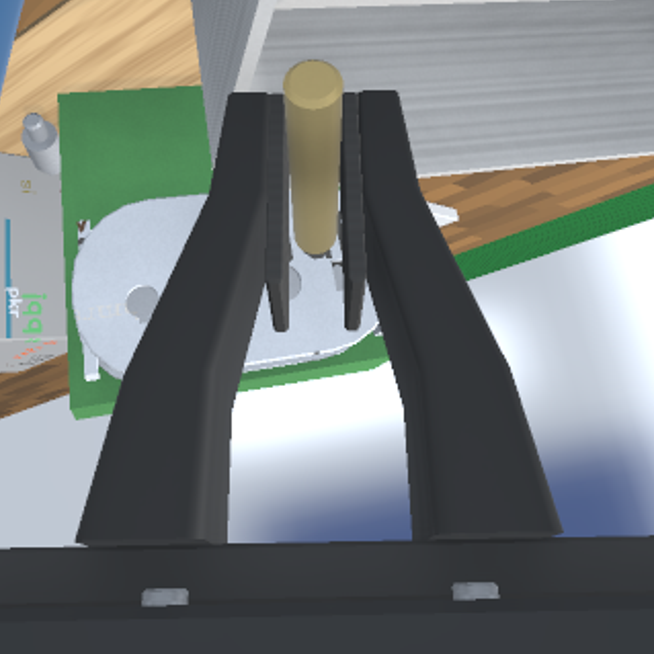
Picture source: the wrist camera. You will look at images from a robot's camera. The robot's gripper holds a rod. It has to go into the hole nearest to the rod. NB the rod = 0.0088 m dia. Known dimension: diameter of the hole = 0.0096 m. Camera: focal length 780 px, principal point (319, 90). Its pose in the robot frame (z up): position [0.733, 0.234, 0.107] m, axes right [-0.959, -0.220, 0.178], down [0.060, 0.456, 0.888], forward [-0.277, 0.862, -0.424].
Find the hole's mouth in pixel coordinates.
(283, 282)
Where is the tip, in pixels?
(315, 235)
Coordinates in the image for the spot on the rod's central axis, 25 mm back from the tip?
(314, 179)
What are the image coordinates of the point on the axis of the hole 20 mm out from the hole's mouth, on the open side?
(298, 261)
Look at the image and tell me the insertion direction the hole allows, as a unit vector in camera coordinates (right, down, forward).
[-0.22, 0.46, 0.86]
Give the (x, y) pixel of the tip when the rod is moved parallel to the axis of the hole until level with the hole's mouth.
(279, 285)
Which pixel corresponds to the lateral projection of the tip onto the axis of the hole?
(320, 232)
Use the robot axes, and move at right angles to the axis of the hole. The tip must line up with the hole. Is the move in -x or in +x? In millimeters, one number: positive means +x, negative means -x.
-1.1
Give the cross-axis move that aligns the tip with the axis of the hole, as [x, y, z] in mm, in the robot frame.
[-1.1, 0.0, -0.5]
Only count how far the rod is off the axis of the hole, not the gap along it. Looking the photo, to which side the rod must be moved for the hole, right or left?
Right
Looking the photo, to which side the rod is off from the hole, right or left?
Left
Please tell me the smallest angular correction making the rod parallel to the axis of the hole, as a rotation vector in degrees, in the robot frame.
[-8, 0, -11]
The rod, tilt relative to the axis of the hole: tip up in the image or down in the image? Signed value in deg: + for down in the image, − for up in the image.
+6
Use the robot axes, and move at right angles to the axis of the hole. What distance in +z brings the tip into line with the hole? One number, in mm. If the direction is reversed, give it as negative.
-0.5
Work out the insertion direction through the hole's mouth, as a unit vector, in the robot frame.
[0.00, 1.00, 0.00]
